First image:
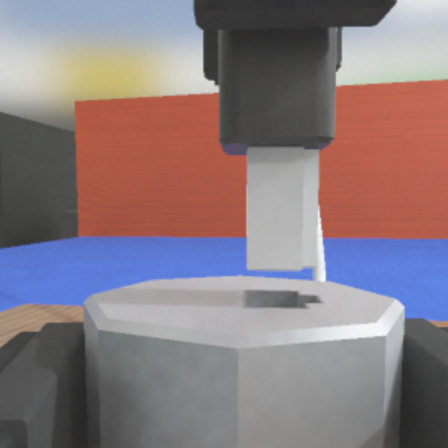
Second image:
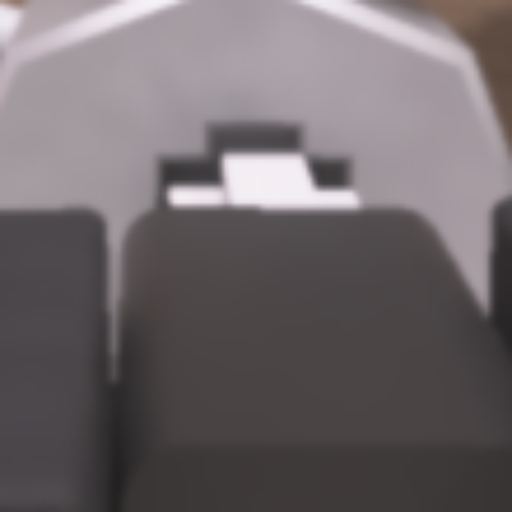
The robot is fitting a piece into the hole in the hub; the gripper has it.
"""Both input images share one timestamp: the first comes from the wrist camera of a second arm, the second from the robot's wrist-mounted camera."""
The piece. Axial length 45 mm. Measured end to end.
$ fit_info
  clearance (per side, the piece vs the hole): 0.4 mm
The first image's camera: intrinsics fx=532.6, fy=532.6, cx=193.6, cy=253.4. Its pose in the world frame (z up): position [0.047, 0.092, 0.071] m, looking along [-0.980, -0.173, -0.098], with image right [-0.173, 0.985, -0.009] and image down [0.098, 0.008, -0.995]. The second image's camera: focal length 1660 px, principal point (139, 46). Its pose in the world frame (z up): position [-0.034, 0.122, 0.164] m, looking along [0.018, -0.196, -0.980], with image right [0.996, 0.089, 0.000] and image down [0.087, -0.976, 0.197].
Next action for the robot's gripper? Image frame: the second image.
It's lined up and straight, so guide it straight in.
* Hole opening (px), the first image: (273, 298)
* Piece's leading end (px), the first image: (271, 265)
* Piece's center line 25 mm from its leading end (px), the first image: (273, 69)
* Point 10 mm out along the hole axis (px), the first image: (274, 223)
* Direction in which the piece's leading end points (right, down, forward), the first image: [0.00, 1.00, 0.10]
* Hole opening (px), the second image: (253, 213)
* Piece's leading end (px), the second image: (260, 238)
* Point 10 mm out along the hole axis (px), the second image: (264, 261)
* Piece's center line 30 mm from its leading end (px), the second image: (305, 435)
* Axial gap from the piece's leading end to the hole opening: 4.5 mm
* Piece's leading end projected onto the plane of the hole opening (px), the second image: (255, 217)
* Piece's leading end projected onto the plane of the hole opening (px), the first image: (271, 298)
